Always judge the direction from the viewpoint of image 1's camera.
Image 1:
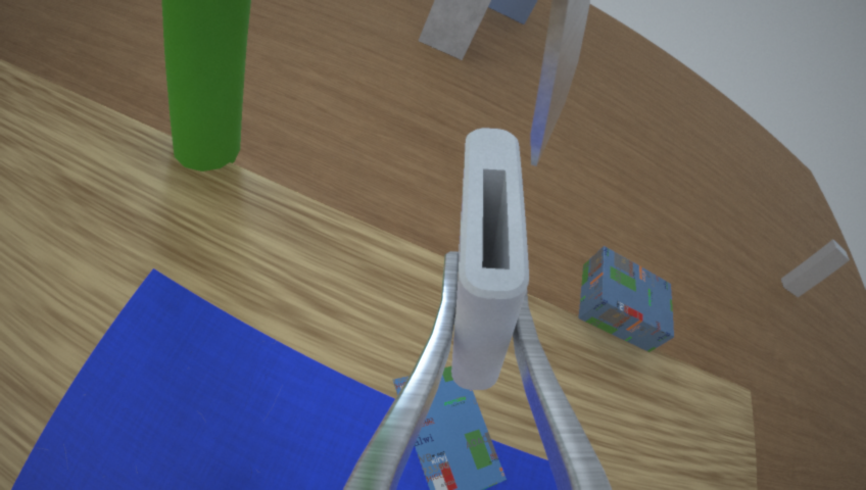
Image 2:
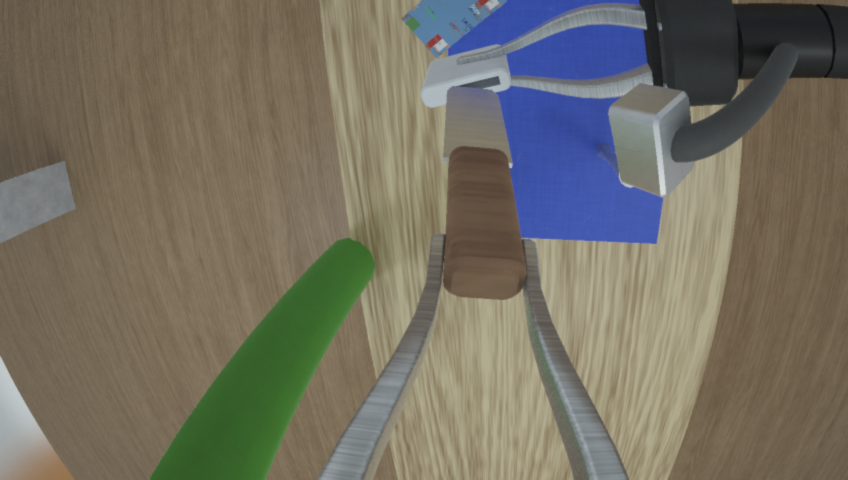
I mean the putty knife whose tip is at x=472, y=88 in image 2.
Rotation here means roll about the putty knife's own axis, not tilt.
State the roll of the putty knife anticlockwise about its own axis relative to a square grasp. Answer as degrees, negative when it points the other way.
-3
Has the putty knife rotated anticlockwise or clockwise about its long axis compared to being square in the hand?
clockwise
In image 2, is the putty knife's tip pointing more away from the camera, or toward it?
away
